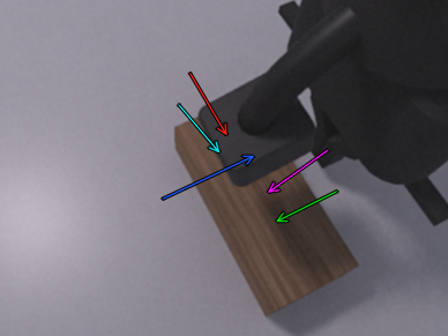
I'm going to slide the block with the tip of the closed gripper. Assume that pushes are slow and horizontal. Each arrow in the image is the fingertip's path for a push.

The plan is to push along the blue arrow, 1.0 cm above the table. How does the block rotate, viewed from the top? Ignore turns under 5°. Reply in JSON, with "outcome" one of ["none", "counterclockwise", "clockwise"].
{"outcome": "clockwise"}
